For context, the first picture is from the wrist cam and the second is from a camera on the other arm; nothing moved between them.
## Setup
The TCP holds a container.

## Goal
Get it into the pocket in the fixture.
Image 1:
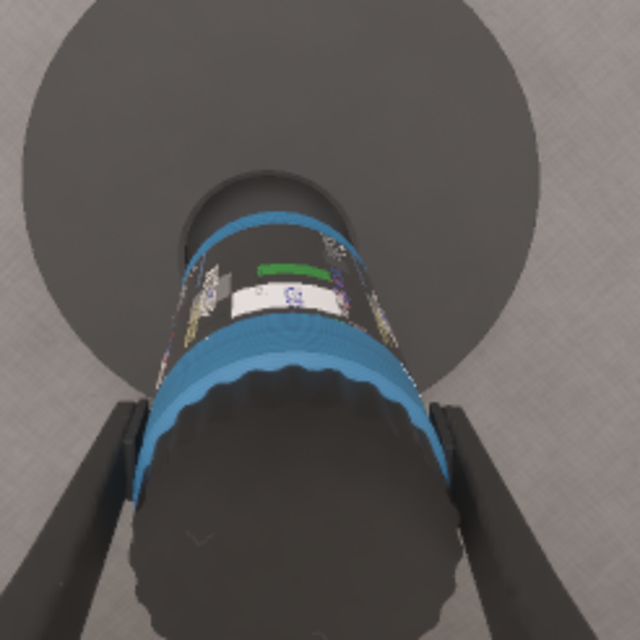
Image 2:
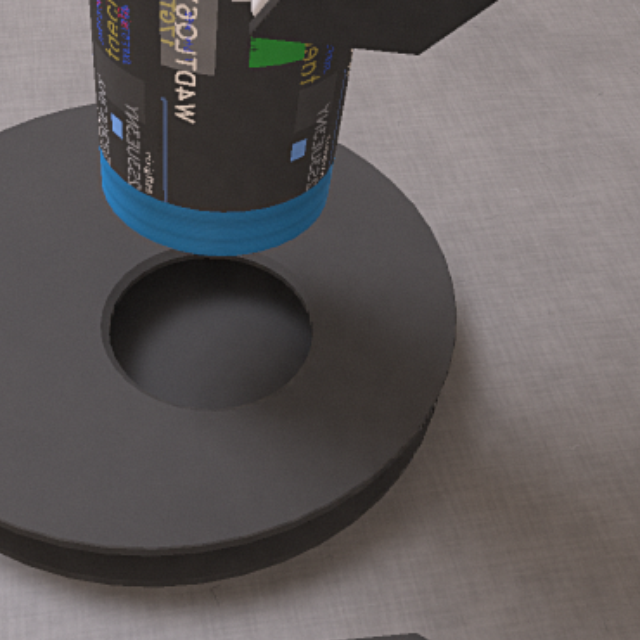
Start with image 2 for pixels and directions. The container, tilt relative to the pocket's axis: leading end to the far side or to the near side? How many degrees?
2 deg to the near side

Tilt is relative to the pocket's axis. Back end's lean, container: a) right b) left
a

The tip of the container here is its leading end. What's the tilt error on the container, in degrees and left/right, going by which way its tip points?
2° left

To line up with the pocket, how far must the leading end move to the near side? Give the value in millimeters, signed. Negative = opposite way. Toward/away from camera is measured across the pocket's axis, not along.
3.7

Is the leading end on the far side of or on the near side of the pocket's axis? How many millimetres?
3.7 mm to the far side
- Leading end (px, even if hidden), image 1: (276, 302)
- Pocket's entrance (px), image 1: (268, 259)
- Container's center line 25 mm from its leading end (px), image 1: (279, 340)
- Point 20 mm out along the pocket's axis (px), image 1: (266, 280)
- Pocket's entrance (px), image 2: (211, 321)
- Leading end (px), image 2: (215, 185)
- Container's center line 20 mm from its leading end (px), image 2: (219, 108)
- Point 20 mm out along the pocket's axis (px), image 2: (212, 267)
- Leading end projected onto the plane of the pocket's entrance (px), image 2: (213, 311)
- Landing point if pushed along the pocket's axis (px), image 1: (278, 254)
